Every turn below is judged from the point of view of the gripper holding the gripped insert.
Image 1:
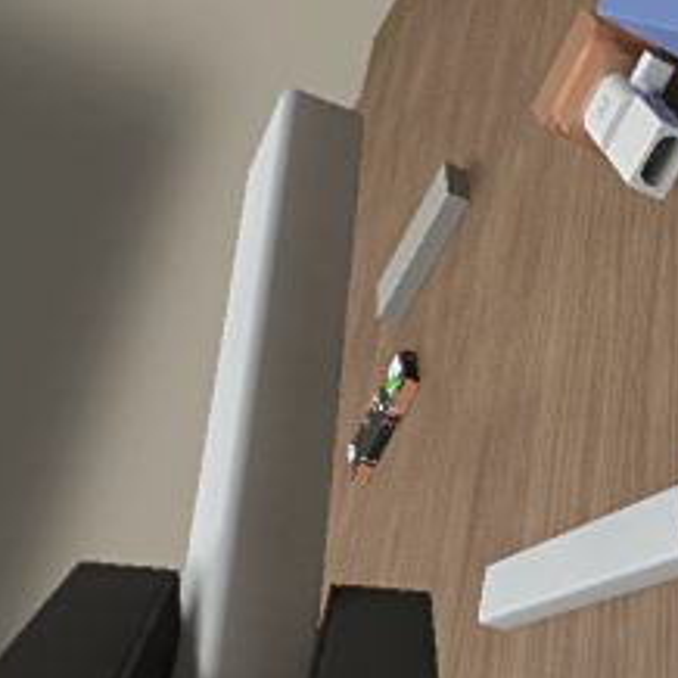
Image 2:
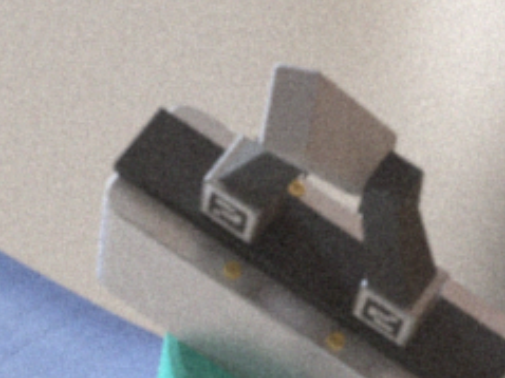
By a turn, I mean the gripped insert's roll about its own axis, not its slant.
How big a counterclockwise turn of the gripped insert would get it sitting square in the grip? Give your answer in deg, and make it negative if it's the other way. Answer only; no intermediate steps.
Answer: 23
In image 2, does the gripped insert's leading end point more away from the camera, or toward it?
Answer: toward
